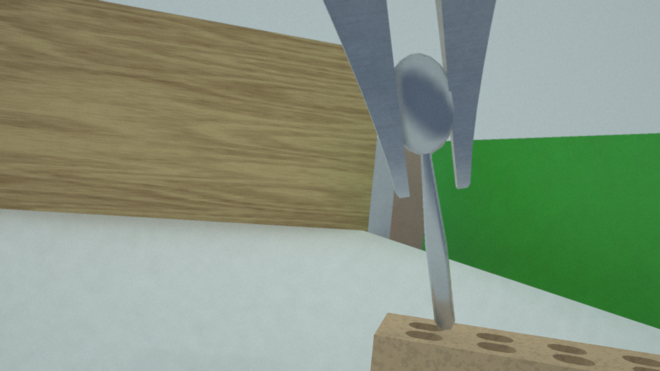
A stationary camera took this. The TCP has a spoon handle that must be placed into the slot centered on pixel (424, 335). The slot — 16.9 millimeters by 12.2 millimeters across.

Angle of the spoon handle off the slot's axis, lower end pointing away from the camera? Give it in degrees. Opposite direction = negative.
18

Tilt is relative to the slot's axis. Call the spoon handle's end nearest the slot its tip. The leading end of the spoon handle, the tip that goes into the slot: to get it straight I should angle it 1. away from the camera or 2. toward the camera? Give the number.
2

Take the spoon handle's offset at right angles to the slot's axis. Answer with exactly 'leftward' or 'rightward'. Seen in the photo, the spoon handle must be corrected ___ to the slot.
leftward

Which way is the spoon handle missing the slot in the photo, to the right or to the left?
It's missing it to the right.

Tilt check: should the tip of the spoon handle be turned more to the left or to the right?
left

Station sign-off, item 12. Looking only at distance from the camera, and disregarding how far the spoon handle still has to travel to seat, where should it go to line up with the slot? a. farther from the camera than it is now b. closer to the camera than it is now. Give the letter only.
b

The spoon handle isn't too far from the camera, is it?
Yes, it is.

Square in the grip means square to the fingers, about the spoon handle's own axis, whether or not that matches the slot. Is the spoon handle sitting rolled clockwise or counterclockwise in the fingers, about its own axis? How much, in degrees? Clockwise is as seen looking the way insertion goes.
13° clockwise
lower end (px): [445, 328]
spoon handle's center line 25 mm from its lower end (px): [440, 279]
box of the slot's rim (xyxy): [405, 330, 442, 340]
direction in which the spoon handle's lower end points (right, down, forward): [0.16, 0.95, 0.28]
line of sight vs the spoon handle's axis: 58°
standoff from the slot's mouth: 3 mm
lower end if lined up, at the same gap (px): [424, 328]
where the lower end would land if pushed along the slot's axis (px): [444, 335]
